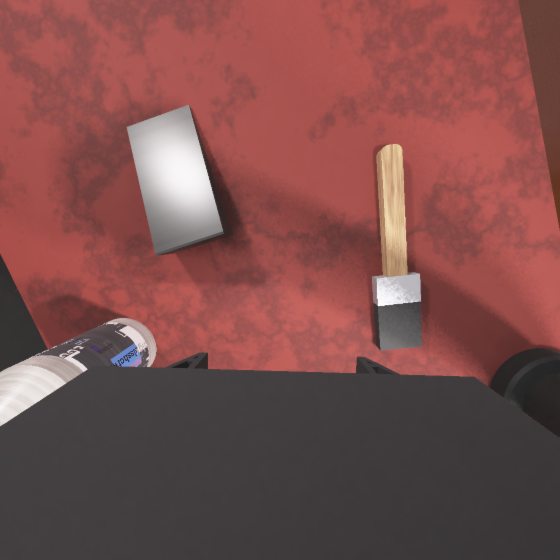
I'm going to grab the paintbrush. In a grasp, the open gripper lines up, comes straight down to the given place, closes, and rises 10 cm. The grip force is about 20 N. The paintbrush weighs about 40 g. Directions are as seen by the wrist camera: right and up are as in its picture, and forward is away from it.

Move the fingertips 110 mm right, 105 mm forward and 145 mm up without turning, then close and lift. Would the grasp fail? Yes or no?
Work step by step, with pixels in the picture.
Open fingertips: (364, 164) and (444, 166)
Their height above the table: 4 mm
Way in: clear.
The fingers overlap it by 8 mm from their tips.
Width at the pads: 18 mm
Once gripped, the pads press on it head-on.
Weight: about 40 g
Center of mass: (394, 269), 94 mm horizontally from the middle of where it's gripped
The pads can hold that.
Answer: No

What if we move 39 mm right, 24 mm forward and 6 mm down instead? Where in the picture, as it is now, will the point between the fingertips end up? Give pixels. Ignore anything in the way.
(349, 366)

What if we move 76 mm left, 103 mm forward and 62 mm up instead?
(195, 258)

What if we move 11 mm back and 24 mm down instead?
(281, 432)

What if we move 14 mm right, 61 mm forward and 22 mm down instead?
(300, 371)

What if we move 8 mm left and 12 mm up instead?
(265, 344)

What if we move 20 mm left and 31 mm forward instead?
(247, 351)

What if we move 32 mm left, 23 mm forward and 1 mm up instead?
(224, 353)

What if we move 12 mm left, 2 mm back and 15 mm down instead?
(256, 401)
